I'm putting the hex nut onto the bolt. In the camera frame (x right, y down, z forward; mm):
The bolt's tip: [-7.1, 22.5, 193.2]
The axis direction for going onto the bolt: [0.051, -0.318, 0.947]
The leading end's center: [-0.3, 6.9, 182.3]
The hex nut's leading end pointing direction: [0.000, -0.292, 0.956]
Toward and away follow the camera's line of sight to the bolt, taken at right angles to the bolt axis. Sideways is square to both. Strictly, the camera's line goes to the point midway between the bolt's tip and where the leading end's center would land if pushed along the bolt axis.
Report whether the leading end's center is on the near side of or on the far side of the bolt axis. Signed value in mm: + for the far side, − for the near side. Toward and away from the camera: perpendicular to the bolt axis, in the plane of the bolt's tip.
-19
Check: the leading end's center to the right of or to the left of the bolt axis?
Right
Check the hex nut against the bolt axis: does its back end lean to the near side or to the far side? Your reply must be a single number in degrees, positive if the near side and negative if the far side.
2
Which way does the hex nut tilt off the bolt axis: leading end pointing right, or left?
Left
